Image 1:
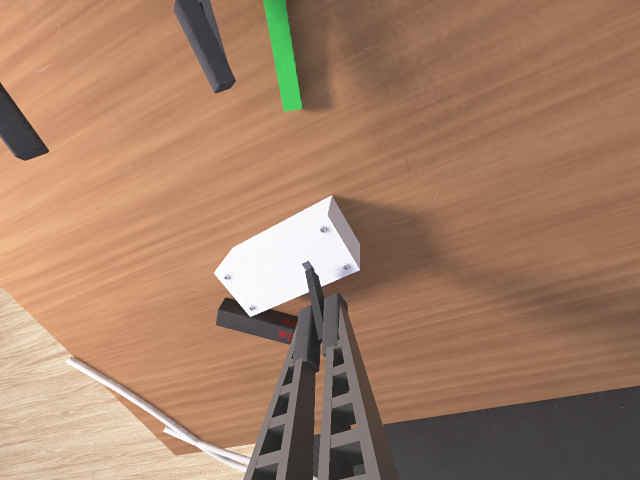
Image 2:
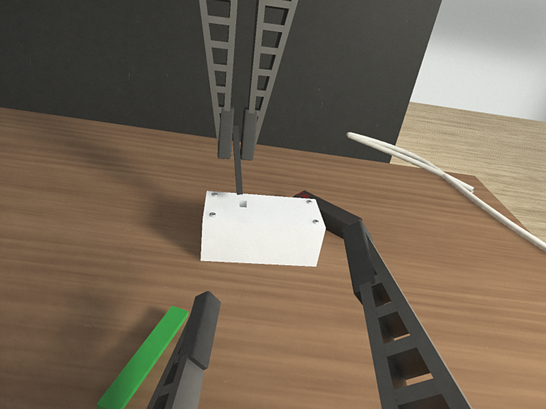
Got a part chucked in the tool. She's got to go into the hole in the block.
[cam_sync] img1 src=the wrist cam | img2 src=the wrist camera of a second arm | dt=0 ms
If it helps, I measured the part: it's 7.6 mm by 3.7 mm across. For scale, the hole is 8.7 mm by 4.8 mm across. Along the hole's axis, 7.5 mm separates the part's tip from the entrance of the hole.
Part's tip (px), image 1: (311, 273)
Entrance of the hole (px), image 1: (309, 268)
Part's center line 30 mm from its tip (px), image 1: (321, 318)
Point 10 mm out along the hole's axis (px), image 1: (306, 278)
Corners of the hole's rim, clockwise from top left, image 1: (301, 263), (308, 260), (316, 272), (309, 275)
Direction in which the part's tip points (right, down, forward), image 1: [-0.17, -0.62, 0.77]
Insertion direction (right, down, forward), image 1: [0.11, -0.48, 0.87]
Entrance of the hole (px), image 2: (243, 203)
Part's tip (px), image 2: (239, 193)
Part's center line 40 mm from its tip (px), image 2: (235, 130)
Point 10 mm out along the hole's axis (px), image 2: (244, 190)
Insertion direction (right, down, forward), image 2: [-0.13, 0.85, 0.50]
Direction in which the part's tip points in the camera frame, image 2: [0.04, 0.97, 0.25]
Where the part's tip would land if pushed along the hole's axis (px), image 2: (238, 203)
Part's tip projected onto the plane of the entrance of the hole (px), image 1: (313, 266)
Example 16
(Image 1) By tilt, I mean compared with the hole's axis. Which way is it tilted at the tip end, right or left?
left
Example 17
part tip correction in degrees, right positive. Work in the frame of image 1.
18
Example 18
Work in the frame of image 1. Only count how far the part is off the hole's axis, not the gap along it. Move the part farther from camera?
Yes
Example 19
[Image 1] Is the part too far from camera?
No
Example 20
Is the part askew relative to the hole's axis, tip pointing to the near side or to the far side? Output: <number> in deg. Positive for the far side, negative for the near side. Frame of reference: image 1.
-7
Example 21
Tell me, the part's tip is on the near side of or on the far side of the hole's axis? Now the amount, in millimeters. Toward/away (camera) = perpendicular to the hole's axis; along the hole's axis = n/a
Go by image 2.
0 mm
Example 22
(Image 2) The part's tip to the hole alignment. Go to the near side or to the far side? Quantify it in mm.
0 mm
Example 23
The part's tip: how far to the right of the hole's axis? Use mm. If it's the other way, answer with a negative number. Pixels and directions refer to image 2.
-3
